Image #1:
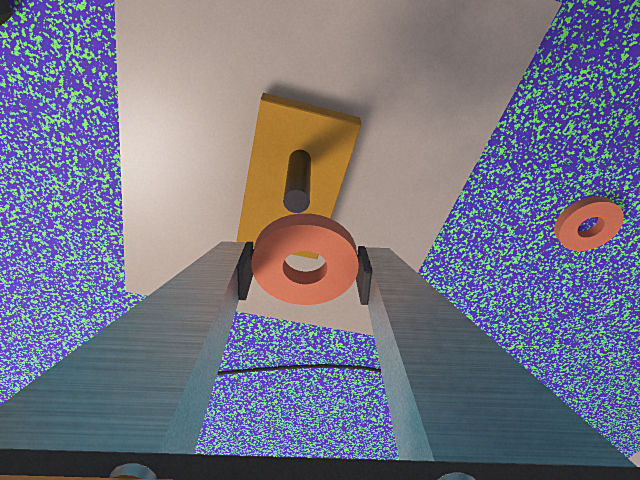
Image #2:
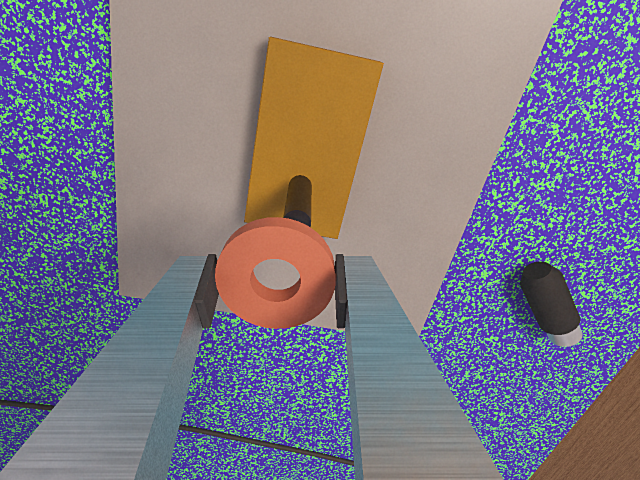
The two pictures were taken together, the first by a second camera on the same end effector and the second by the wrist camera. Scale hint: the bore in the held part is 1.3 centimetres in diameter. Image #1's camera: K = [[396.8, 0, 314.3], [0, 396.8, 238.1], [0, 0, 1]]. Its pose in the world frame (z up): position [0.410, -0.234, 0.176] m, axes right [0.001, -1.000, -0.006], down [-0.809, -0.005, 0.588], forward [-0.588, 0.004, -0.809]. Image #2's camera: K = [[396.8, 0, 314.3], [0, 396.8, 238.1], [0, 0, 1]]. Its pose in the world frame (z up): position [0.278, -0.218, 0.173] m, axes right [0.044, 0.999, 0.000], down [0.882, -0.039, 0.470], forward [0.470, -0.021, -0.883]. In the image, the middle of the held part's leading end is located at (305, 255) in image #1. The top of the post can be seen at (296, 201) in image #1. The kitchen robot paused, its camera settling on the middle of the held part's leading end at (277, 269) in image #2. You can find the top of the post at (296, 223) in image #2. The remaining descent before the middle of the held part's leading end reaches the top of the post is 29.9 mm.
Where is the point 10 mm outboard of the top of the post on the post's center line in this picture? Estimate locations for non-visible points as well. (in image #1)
(295, 216)
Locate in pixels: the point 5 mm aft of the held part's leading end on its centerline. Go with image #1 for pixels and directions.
(305, 266)
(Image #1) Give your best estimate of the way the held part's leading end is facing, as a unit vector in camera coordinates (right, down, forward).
[0.01, -0.61, 0.79]
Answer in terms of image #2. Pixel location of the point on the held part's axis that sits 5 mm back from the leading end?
(275, 279)
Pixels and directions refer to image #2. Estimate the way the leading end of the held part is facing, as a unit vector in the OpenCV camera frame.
[0.00, -0.45, 0.90]
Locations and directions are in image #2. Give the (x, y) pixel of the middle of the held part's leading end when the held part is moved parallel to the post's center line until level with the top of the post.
(284, 221)
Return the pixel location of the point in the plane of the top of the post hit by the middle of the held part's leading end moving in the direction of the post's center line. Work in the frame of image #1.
(307, 203)
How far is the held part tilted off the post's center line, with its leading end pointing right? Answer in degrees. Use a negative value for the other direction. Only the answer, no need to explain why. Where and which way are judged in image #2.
0.3
